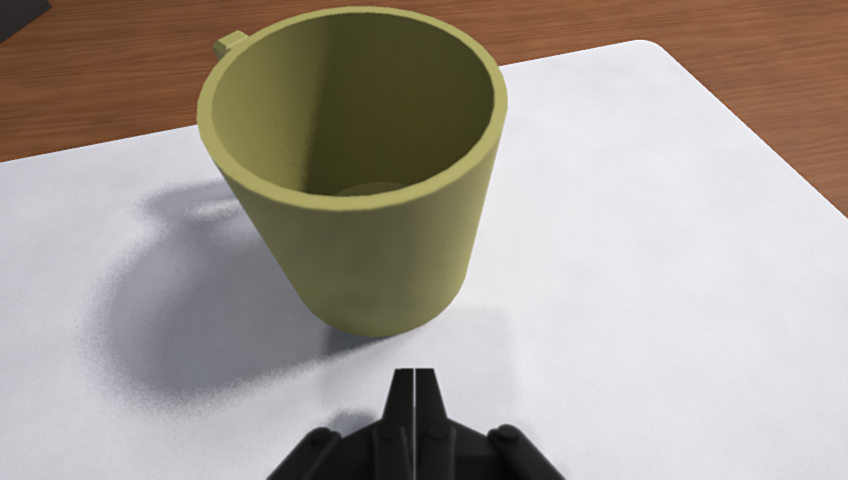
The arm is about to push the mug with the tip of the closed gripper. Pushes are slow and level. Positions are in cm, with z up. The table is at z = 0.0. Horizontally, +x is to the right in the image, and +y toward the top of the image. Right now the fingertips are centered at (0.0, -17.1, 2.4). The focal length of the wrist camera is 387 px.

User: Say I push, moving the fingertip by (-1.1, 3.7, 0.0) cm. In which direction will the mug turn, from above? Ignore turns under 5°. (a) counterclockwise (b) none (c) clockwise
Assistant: b

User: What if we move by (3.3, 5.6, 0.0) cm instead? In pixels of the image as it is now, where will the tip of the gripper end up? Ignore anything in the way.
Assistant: (501, 236)

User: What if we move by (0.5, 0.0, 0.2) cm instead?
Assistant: (431, 385)

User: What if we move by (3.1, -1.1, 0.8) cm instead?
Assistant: (525, 422)
